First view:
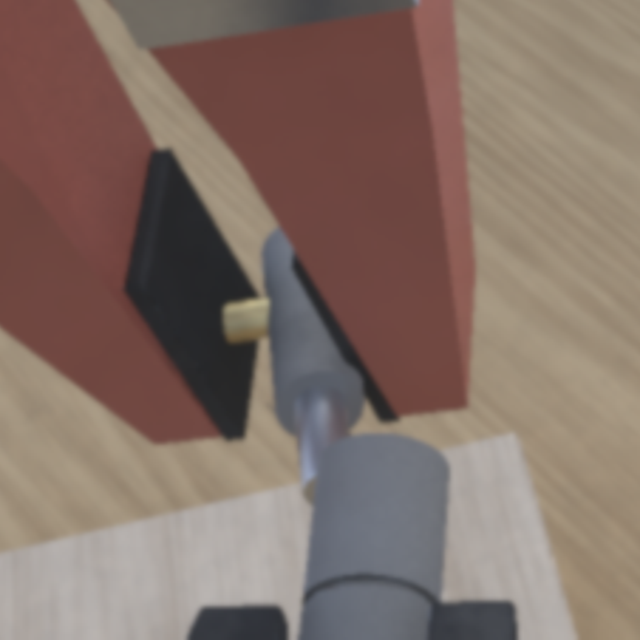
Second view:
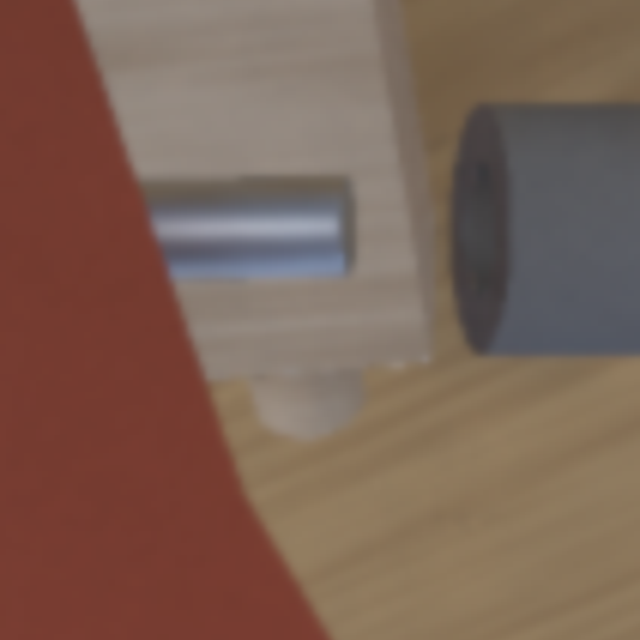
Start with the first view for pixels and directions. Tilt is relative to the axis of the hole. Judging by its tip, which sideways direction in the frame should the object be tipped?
Left
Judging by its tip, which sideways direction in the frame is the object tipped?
Right
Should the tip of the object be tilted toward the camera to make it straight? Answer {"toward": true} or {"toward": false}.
{"toward": false}
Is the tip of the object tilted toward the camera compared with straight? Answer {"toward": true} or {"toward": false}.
{"toward": true}
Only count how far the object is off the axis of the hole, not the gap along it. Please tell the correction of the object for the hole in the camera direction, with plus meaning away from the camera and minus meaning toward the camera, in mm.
-9 mm
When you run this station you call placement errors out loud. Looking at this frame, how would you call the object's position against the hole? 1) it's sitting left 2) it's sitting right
1
